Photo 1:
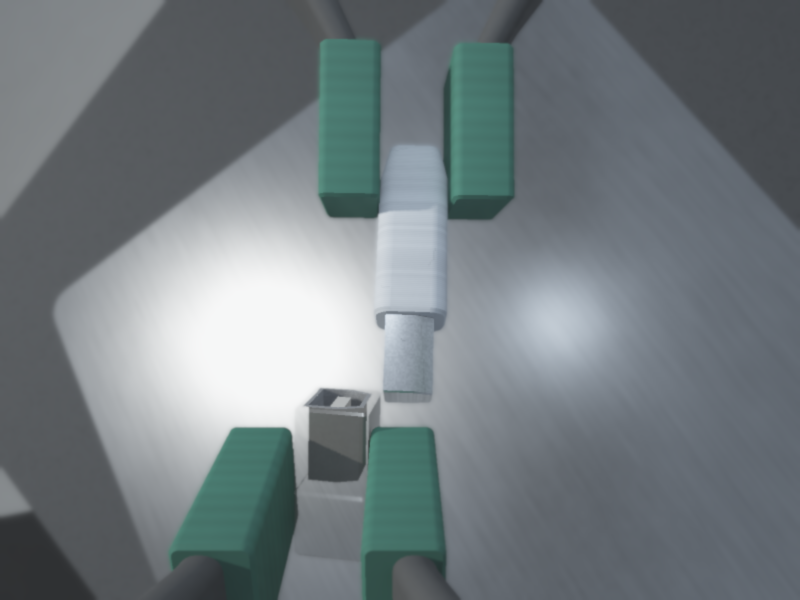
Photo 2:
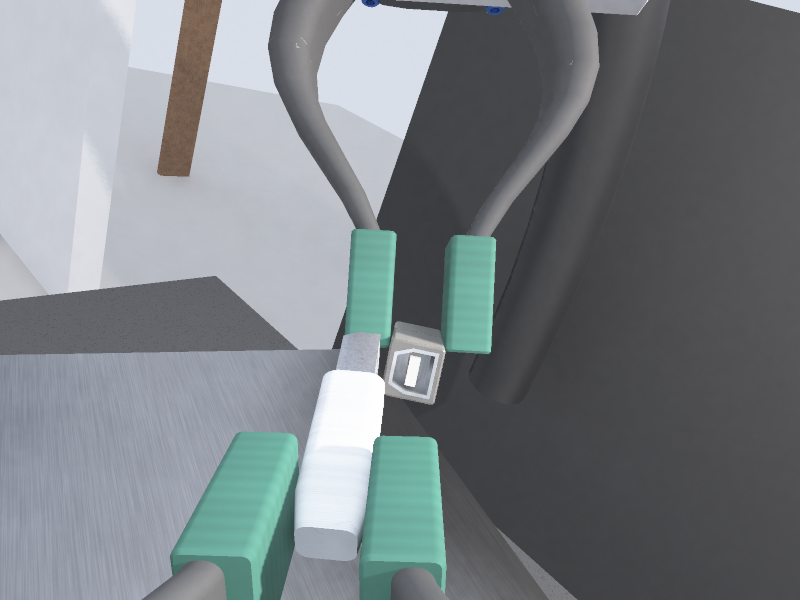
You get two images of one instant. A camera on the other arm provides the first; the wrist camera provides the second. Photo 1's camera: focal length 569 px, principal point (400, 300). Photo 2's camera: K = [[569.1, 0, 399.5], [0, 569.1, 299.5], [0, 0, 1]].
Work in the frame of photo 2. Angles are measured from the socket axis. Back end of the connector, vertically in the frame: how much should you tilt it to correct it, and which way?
30°, up
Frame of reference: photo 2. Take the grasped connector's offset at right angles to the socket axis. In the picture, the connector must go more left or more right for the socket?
More right
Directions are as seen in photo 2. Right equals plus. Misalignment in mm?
-10 mm
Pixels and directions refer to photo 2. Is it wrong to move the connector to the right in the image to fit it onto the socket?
No
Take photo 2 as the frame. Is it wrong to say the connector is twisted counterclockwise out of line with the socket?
No
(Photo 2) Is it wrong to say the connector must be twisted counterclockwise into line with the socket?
Yes
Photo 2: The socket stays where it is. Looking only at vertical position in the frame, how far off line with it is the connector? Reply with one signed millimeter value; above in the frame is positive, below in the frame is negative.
+6 mm
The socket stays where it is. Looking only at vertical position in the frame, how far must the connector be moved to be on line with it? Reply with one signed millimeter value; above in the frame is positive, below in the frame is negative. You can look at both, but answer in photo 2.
-6 mm
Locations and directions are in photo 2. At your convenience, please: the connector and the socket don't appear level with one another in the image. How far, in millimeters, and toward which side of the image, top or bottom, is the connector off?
Toward the top, 6 mm
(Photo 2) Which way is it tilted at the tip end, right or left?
right
